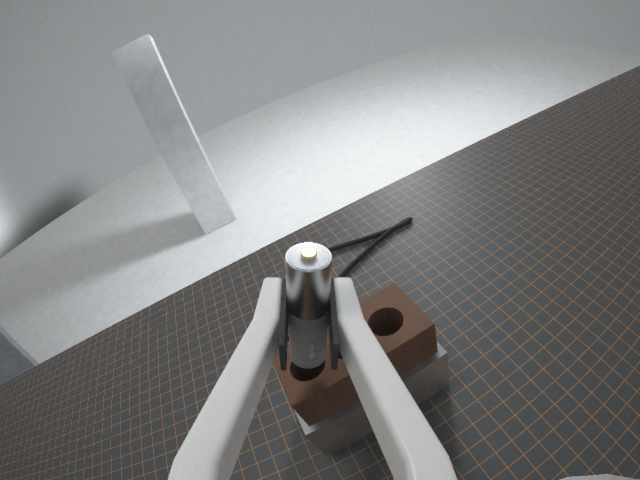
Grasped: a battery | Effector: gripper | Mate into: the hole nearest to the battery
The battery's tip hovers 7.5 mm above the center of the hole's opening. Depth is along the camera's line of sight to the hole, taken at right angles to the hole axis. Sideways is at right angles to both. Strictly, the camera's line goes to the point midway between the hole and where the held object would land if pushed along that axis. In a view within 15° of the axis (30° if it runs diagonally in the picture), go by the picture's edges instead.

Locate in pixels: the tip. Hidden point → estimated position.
(307, 354)
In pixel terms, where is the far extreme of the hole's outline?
(299, 353)
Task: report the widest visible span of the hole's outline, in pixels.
37 px
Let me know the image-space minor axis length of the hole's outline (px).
29 px
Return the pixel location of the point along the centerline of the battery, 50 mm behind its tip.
(308, 255)
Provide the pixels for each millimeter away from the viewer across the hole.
1.9
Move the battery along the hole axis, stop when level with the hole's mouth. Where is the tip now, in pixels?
(313, 364)
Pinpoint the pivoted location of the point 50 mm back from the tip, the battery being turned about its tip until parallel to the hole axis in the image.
(254, 262)
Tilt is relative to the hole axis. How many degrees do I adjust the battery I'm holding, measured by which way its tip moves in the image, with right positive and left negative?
17°
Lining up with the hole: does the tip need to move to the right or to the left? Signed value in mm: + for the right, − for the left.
-2.6
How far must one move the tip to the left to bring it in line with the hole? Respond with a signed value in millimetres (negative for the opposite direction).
2.6
